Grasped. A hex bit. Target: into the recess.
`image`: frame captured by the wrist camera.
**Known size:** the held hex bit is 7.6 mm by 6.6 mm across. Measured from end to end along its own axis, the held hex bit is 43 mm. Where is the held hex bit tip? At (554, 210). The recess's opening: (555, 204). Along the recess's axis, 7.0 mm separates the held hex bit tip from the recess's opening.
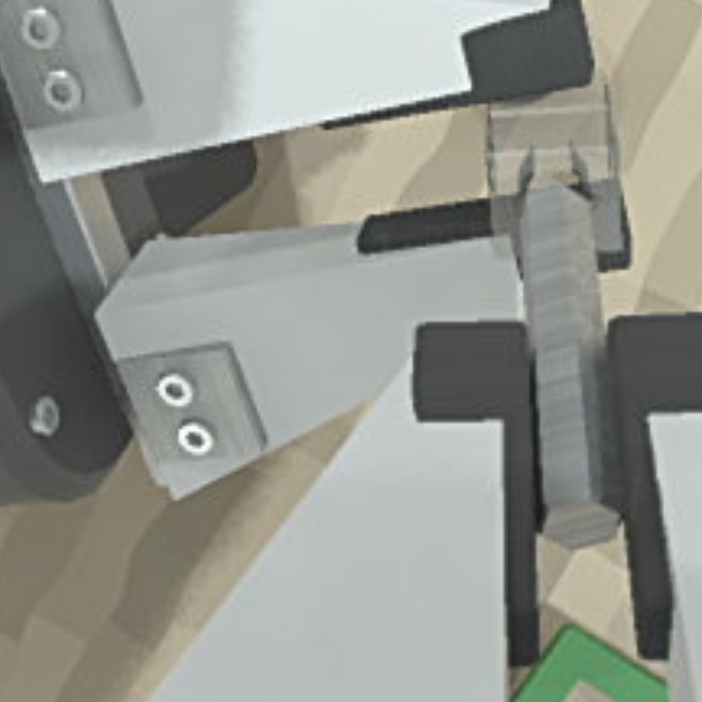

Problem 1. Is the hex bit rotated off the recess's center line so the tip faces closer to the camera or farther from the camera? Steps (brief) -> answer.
Tip at (554, 210)
30 mm back along its center line: (571, 414)
If it were straight, that would be at (566, 371)
The difference has a component of 45.5 px farther from the camera
At about 9.58 px/mm, that's 45.5 / 9.58 = 4.7 mm
Its rear end leans asin(4.7 / 30) = 9° that way, so its tip points closer to the camera
So: Closer

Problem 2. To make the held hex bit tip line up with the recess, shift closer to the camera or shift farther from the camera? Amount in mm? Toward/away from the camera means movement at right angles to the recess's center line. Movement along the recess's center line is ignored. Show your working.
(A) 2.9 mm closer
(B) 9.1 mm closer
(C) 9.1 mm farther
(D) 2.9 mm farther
Tip at (554, 210), recess at (555, 204)
Gap along the axis ≈ 7.0 mm
Pushed straight in, it lands at (552, 181)
Its miss has a component of 23.6 px closer to the camera
Scale that way ≈ 8.2 px/mm
Offset = 23.6 / 8.2 = 2.9 mm
So: D

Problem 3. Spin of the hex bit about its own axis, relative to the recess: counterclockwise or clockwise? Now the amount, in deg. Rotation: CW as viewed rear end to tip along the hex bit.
Counterclockwise, 17°

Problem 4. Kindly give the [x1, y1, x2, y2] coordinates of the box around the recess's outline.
[520, 174, 590, 233]

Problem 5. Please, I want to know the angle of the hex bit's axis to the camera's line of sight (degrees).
36°

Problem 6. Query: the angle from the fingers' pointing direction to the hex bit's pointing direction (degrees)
3°

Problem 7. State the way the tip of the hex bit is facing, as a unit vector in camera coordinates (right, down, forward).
[-0.02, -0.54, 0.84]

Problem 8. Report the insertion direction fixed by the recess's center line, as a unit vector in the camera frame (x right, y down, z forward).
[0.00, -0.40, 0.91]
